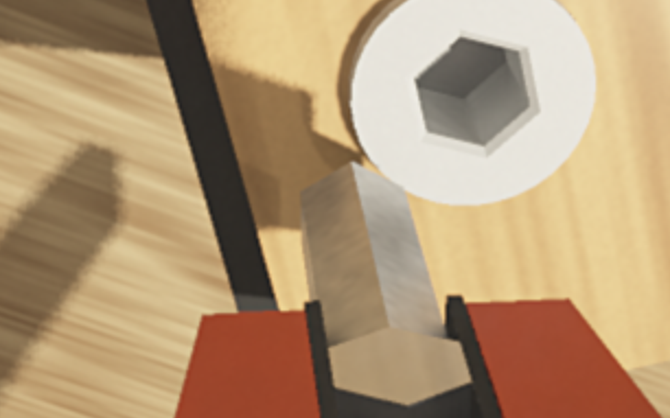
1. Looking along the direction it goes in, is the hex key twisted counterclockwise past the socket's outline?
No.
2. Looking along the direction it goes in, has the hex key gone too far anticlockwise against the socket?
No
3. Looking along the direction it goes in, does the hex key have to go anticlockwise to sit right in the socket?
Yes
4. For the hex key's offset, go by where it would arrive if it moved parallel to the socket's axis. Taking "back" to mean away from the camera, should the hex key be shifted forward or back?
forward
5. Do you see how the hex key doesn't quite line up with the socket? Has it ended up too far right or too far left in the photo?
It's ended up too far left.
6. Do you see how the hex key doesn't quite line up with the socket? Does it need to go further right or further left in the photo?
It needs to go further right.
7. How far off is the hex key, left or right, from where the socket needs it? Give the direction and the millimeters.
11.7 mm left
